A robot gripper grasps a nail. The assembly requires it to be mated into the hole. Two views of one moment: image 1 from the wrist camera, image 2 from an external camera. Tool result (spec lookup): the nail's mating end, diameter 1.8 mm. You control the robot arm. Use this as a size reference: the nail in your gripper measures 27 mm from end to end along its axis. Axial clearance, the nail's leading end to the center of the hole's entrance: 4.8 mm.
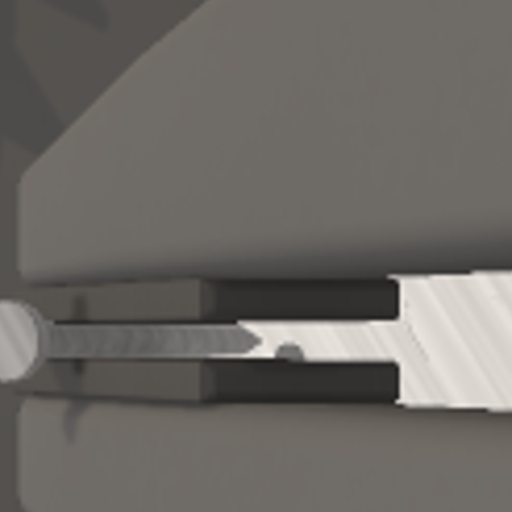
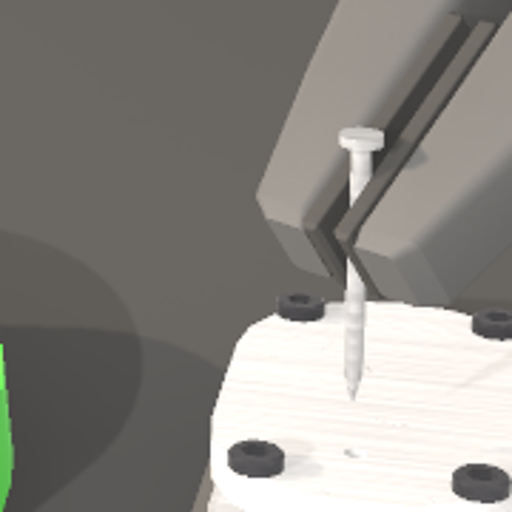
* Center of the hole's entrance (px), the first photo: [289, 360]
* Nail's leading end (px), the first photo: [260, 340]
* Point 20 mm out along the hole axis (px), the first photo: [112, 362]
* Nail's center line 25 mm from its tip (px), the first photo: [22, 340]
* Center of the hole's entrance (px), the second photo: [355, 453]
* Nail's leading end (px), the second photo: [352, 400]
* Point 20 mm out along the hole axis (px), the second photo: [363, 255]
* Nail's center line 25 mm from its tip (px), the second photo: [361, 150]
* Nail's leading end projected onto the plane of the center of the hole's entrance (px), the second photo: [350, 447]
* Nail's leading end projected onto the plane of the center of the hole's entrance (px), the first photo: [300, 340]
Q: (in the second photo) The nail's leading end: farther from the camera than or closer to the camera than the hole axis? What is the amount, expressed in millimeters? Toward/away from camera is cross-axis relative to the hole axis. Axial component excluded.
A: Farther, 1 mm
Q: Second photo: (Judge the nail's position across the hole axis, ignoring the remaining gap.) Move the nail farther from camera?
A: No
